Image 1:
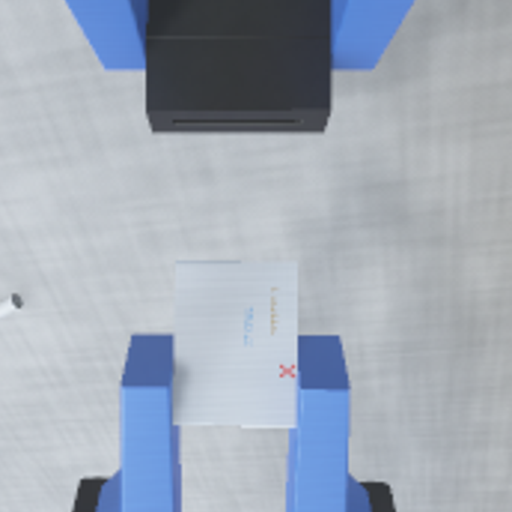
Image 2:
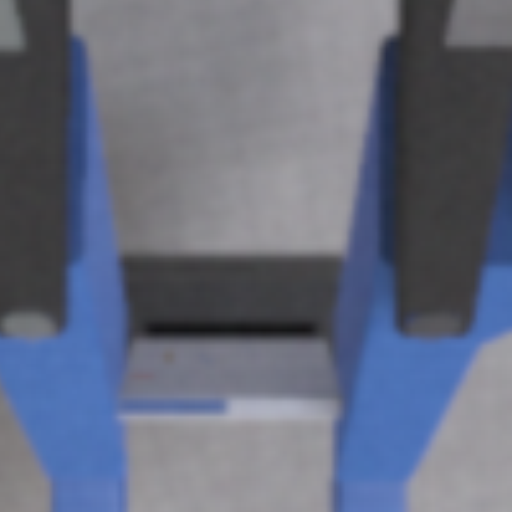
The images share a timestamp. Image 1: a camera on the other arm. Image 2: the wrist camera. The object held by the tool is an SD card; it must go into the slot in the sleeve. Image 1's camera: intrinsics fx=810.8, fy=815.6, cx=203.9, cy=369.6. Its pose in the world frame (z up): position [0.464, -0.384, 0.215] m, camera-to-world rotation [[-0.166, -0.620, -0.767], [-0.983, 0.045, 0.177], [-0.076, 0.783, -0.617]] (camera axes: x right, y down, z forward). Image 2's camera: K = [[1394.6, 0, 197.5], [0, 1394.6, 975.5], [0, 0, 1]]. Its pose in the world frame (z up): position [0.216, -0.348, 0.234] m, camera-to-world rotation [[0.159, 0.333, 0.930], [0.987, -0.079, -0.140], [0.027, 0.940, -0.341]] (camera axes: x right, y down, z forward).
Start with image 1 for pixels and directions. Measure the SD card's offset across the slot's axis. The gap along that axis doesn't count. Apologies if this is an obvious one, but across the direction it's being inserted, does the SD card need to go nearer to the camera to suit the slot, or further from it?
nearer
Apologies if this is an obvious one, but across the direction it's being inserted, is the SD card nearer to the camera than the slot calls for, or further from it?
further
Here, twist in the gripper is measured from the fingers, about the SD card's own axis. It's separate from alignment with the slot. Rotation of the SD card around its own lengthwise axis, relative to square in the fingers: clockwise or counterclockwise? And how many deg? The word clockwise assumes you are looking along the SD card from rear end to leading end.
0°
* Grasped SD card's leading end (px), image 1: (236, 261)
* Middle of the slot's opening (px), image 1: (238, 122)
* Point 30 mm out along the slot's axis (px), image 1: (236, 275)
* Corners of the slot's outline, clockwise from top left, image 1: (175, 120), (301, 119), (300, 124), (176, 124)
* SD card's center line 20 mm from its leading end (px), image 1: (235, 363)
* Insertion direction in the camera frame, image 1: [0.01, -1.00, 0.04]
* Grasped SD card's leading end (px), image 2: (229, 349)
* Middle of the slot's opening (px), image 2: (230, 332)
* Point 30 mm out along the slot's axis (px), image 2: (229, 375)
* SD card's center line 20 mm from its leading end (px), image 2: (229, 383)
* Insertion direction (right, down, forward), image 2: [0.02, -0.56, 0.83]
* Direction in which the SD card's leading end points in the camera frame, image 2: [0.02, -0.56, 0.83]
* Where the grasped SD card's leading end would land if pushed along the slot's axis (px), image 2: (230, 313)
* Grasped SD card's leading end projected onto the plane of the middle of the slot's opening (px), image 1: (237, 126)
